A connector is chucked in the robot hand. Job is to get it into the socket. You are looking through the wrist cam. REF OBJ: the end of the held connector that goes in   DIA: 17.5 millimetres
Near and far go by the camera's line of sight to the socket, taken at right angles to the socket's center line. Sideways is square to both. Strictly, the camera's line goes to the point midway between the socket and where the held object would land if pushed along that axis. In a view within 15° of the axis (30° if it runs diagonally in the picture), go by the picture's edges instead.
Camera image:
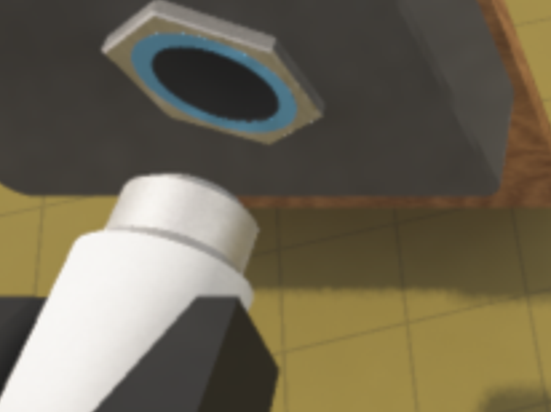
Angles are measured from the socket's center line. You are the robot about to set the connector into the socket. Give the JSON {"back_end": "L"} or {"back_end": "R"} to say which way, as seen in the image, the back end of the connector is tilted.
{"back_end": "L"}
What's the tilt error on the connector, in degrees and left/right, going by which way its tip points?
3° right
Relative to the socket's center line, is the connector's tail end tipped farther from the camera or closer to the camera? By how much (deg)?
3° closer
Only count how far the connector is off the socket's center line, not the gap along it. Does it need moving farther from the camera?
Yes.
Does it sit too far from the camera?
No.
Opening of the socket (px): (217, 86)
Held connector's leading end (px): (198, 199)
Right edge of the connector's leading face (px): (243, 215)
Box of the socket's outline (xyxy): [151, 46, 279, 122]
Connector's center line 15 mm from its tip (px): (165, 281)
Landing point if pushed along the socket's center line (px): (235, 85)
